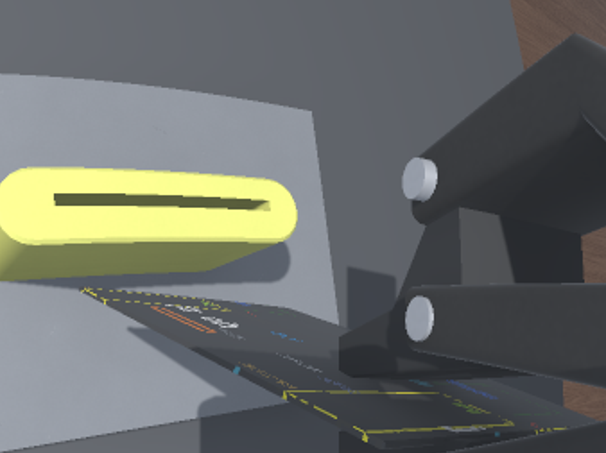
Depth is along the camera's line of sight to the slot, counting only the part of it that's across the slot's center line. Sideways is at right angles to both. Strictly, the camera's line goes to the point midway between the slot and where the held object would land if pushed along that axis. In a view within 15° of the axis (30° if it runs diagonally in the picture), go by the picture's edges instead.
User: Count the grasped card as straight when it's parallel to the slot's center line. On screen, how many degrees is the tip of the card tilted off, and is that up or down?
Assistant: 18.0°, up
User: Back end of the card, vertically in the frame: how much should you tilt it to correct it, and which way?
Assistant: 18.0°, up
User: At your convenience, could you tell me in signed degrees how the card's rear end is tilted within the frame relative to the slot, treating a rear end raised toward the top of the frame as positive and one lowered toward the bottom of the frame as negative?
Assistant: -18.0°
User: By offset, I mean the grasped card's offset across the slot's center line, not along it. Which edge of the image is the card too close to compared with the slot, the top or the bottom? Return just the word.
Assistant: bottom
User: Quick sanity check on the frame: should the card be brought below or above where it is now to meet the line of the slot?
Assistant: Above
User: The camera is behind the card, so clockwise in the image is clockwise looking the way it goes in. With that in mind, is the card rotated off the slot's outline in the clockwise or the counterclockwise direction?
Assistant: It's rotated off in the clockwise direction.
